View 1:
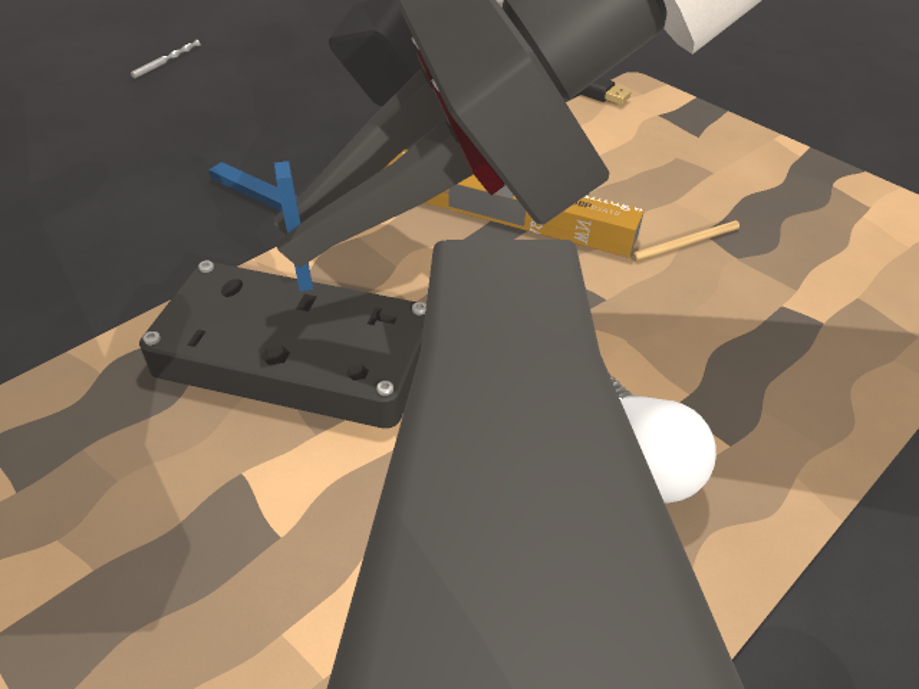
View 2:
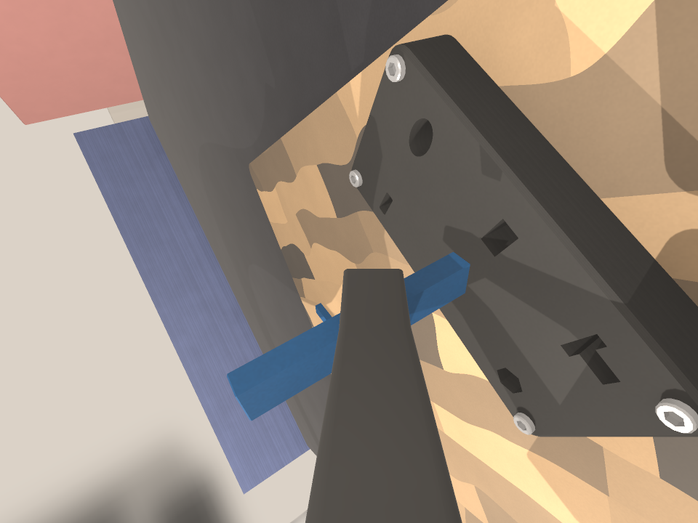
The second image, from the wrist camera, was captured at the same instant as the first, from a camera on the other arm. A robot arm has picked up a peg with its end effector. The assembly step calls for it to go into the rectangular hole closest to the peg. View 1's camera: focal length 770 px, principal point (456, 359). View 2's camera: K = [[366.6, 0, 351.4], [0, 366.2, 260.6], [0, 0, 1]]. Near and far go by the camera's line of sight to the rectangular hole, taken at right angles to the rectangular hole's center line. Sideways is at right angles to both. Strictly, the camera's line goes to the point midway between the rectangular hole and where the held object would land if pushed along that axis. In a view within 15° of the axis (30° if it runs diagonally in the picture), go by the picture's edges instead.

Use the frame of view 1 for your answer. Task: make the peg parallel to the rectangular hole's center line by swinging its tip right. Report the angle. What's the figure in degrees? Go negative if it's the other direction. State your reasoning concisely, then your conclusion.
Tip at (305, 282)
50 mm back along its center line: (285, 182)
If it were straight, that would be at (289, 178)
The difference has a component of 4.6 px left
At about 2.82 px/mm, that's 4.6 / 2.82 = 1.6 mm
Its back end leans asin(1.6 / 50) = 2° that way, so its tip points right
=> -2
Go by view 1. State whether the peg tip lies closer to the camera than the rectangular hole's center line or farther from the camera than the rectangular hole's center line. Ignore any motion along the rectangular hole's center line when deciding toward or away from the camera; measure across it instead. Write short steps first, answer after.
View 1: tip at (305, 282), rectangular hole at (306, 302)
View 2: tip at (460, 272), rectangular hole at (498, 238)
Let g be the gap along the axis, d the offset away from view 1's camera, and s the offset to the right in view 1
s ≈ 0.8 mm
In view 1 it looks 8.0 mm out along the axis: 0.75 g + 0.66 d = 8.0
In view 2 it looks 11.2 mm out along the axis: 0.72 g - 0.56 d - 0.41 s = 11.2
Solving: g = 13.5 mm, d = -3.2 mm
=> closer
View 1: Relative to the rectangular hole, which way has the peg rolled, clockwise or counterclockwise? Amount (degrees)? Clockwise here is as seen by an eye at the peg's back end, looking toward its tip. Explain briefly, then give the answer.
Across its tip, its midline runs from (298, 284) to (311, 281)
Matched to the rectangular hole, that would run from (299, 281) to (311, 284)
So it's rolled about 28° counterclockwise
=> counterclockwise, 28°
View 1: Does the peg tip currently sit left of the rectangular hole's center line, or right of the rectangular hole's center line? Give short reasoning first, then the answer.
Tip at (305, 282), rectangular hole at (306, 302)
Gap along the axis ≈ 13.6 mm
Pushed straight in, it lands at (309, 307)
Its miss has a component of 1.9 px right
Scale that way ≈ 2.4 px/mm
Offset = 1.9 / 2.4 = 0.8 mm
=> right
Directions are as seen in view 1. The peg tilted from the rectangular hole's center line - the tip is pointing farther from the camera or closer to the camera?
farther
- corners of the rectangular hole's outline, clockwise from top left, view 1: (304, 293), (317, 296), (308, 311), (295, 309)
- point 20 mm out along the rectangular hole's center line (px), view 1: (300, 266)
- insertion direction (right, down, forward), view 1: [-0.02, 0.69, 0.73]
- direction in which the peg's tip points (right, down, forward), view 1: [0.00, 0.65, 0.76]
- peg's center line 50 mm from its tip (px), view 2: (265, 382)
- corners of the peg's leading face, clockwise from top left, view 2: (454, 251), (471, 263), (466, 292), (450, 279)
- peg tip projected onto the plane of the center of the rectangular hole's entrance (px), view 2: (498, 250)
